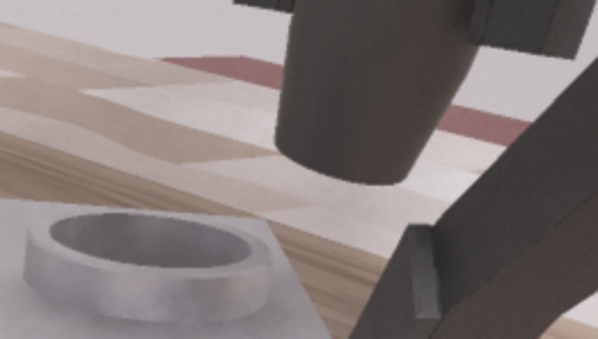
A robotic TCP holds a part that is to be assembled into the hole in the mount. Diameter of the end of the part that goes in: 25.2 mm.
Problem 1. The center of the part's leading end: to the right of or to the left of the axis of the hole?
Right
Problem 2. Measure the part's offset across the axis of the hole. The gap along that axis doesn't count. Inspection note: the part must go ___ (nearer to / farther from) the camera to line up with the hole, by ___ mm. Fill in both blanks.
Nearer to, 34.9 mm
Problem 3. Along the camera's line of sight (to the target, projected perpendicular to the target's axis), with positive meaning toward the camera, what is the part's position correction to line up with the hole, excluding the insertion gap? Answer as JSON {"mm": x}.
{"mm": 34.9}
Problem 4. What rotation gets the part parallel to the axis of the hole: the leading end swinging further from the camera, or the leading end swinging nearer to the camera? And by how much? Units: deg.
Nearer, 7.3°
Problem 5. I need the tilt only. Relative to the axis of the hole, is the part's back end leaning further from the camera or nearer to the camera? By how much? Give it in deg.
Nearer, 7.3°
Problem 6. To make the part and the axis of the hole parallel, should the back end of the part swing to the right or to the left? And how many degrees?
Left, 8.3°
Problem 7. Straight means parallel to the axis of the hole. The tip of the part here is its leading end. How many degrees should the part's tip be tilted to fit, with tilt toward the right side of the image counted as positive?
8.3°
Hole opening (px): (150, 239)
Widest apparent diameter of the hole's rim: 204 px
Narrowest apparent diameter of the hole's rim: 51 px
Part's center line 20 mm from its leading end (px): (389, 17)
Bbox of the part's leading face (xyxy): [273, 130, 406, 185]
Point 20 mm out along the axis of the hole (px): (170, 75)
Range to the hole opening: 18.4 cm
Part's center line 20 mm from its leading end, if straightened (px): (367, 10)
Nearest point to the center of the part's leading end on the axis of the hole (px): (156, 189)
